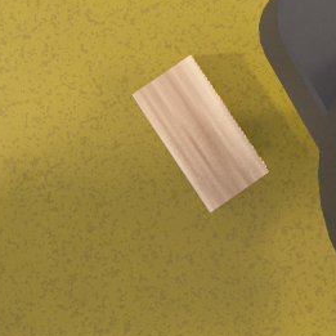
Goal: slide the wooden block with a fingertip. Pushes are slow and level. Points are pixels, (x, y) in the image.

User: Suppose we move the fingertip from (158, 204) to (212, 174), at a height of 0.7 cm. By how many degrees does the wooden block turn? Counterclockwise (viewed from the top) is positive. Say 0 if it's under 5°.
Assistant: 19
